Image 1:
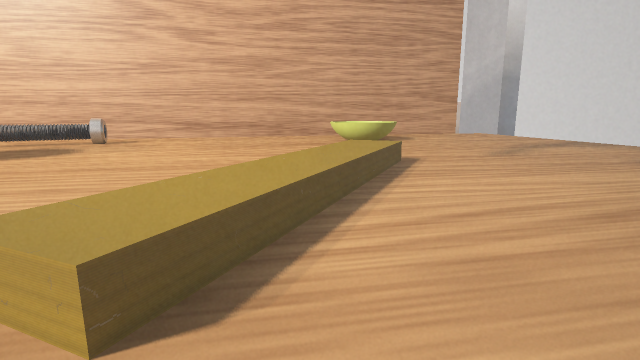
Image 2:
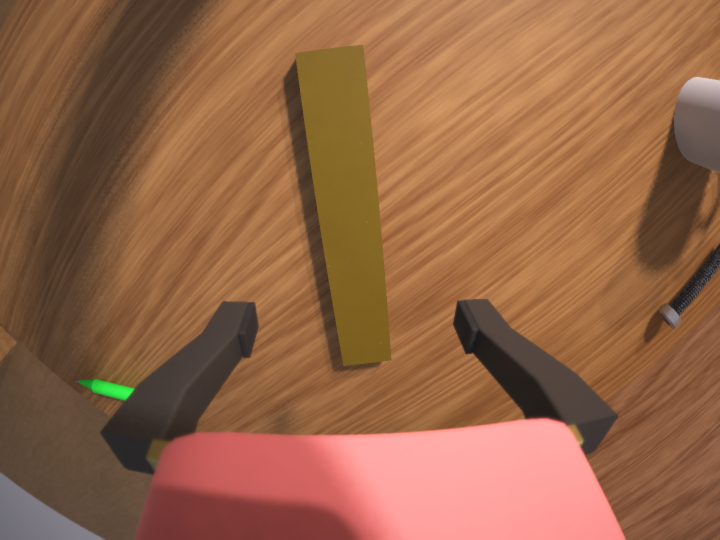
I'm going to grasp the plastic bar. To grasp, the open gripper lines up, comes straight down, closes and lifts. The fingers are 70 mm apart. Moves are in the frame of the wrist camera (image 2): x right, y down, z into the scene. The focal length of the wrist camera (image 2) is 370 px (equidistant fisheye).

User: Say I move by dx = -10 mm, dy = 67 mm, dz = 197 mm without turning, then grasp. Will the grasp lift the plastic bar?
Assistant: No
